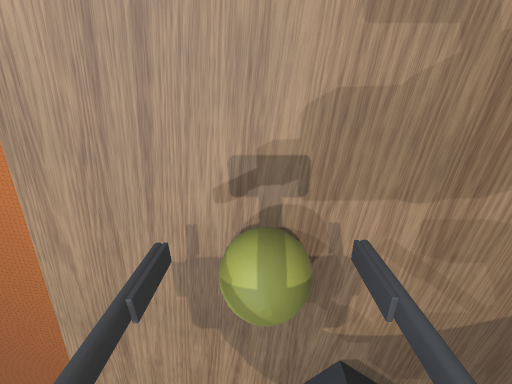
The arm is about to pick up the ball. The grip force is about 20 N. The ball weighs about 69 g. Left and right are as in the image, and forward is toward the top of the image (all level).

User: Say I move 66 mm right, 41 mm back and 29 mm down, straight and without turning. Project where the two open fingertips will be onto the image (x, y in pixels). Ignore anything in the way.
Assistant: [287, 274] and [423, 273]

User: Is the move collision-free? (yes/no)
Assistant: no

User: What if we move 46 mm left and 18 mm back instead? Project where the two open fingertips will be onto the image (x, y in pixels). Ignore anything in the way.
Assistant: [92, 278] and [261, 276]

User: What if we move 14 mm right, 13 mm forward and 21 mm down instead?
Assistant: [203, 211] and [365, 208]

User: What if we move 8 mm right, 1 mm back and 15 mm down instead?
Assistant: [192, 236] and [355, 234]

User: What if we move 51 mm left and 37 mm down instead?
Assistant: [115, 217] and [254, 214]
